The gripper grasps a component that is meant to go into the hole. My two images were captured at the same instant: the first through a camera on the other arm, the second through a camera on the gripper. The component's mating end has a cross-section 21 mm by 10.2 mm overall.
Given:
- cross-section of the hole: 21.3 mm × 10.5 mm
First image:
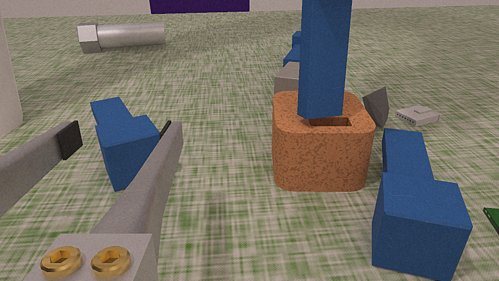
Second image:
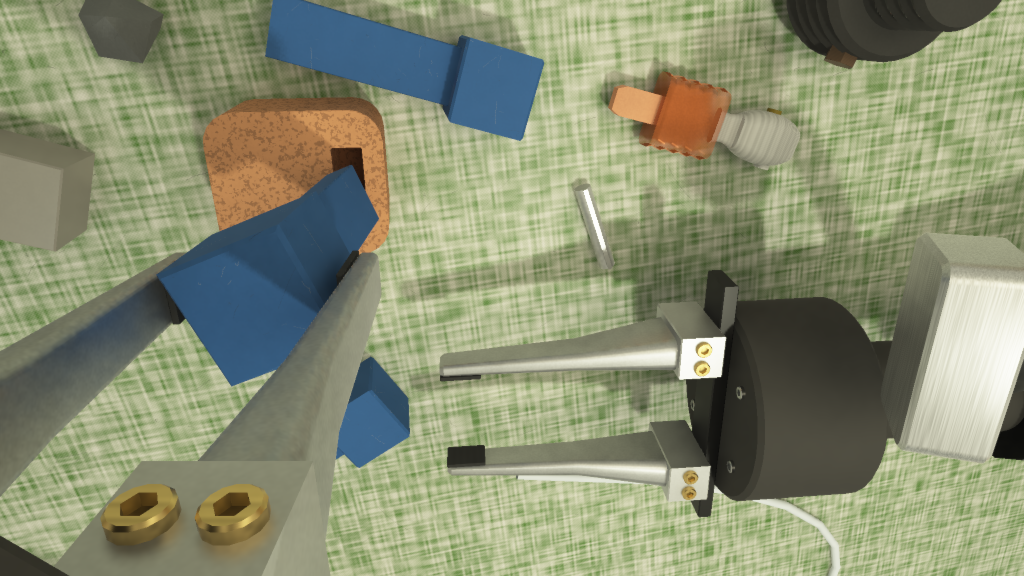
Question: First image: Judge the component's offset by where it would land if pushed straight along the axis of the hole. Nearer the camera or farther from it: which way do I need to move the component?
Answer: Farther from it.
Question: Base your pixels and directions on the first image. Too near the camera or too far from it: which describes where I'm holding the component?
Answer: Too near the camera.
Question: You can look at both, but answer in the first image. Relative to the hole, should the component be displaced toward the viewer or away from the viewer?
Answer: Away from the viewer
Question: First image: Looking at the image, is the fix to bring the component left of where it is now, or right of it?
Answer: The fix is to bring it right.
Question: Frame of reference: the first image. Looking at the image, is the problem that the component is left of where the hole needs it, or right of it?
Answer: It's left of it.
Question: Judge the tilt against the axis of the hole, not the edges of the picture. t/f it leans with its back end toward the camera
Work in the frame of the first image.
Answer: false
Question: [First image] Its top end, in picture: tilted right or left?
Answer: left
